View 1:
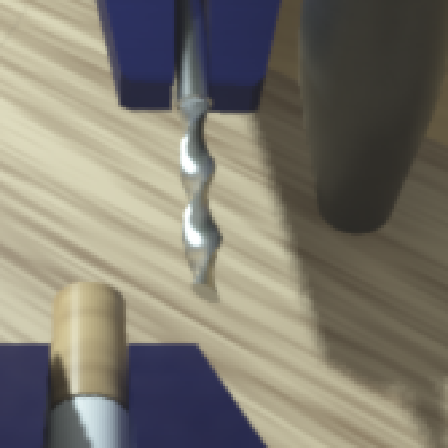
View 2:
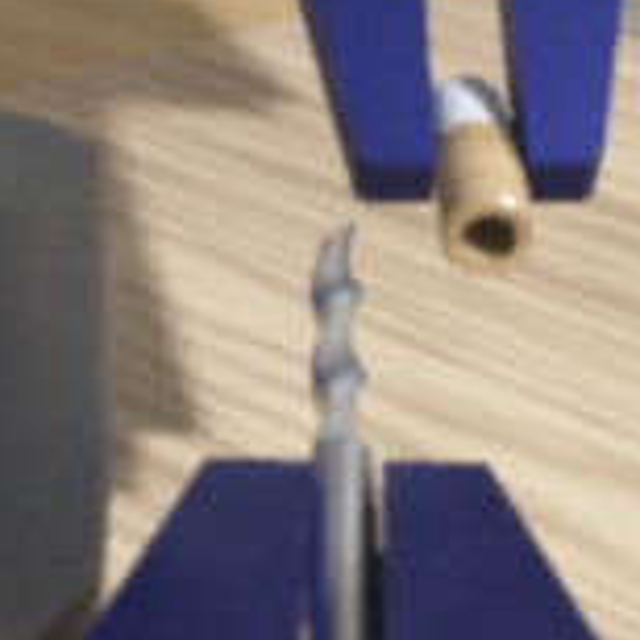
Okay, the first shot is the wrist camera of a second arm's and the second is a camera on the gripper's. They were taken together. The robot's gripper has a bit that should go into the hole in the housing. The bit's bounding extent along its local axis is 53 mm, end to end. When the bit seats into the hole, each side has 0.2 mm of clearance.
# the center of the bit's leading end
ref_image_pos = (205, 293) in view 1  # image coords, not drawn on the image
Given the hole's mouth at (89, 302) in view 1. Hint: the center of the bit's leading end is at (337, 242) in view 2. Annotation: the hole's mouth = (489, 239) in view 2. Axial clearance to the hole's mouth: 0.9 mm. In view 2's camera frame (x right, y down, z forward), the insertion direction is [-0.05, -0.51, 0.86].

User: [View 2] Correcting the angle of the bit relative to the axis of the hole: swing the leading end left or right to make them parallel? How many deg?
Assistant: 1° left
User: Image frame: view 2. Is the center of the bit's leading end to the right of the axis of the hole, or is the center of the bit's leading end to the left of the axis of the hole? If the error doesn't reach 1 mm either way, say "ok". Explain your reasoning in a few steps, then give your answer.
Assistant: Leading end at (337, 242), hole at (489, 239)
Gap along the axis ≈ 0.9 mm
Pushed straight in, it lands at (337, 236)
Its miss has a component of 150.6 px left
Scale that way ≈ 11.98 px/mm
Offset = 150.6 / 11.98 = 12.6 mm
Answer: Left
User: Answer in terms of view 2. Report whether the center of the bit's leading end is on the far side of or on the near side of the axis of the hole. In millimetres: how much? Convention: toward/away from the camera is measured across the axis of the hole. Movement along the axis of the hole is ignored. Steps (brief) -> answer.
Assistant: View 2: leading end at (337, 242), hole at (489, 239)
View 1: leading end at (205, 293), hole at (89, 302)
Let g be the gap along the axis, d the offset away from view 2's camera, and s the offset to the right in view 2
s ≈ -12.6 mm
In view 2 it looks -2.3 mm out along the axis: 0.53 g + 0.85 d + 0.07 s = -2.3
In view 1 it looks 1.0 mm out along the axis: 0.79 g - 0.61 d + 0.09 s = 1.0
Solving: g = 1.0 mm, d = -2.3 mm
Answer: 2.3 mm to the near side
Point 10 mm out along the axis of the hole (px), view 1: (89, 233)
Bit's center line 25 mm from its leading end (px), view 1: (195, 132)
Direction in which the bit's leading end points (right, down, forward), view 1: [-0.02, 0.75, -0.67]
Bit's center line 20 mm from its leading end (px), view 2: (340, 379)
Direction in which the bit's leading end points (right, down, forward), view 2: [-0.03, -0.49, 0.87]
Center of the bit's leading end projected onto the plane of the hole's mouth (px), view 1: (206, 299)
